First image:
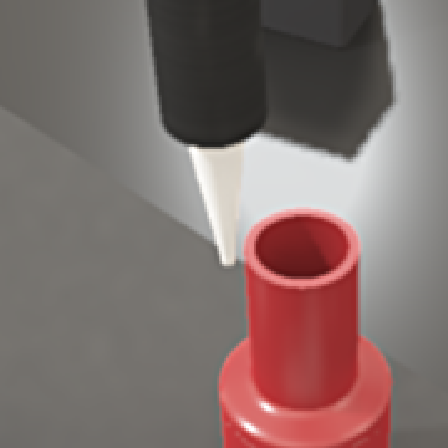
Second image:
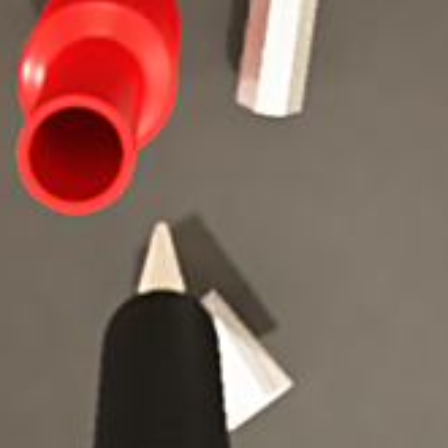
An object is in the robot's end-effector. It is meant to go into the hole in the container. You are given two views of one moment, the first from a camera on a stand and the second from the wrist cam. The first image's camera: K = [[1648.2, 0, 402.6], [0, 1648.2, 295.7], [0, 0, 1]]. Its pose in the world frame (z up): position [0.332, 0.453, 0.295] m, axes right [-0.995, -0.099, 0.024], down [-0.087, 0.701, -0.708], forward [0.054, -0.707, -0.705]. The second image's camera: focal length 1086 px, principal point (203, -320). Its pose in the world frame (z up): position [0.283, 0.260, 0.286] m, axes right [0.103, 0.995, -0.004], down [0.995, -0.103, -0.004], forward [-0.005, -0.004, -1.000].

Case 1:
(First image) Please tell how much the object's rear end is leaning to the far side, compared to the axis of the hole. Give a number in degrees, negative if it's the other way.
-2.3
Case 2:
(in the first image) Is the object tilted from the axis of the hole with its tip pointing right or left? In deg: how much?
1.0 degrees right
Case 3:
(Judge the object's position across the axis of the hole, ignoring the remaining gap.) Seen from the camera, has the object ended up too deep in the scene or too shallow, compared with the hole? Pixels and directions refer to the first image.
Too shallow
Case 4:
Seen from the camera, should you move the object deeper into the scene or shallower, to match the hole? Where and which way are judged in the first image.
Deeper
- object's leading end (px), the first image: (228, 261)
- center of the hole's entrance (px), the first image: (302, 246)
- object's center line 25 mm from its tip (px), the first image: (218, 158)
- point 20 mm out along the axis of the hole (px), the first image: (299, 166)
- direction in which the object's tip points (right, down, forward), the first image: [-0.01, 0.68, 0.73]
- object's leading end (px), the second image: (161, 228)
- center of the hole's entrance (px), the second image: (75, 154)
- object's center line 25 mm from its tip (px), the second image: (161, 308)
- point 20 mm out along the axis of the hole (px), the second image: (61, 204)
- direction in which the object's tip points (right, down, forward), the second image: [-0.04, 0.00, 1.00]
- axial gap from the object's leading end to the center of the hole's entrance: 10 mm
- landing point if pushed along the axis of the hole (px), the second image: (163, 203)
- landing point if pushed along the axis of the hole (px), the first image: (231, 298)
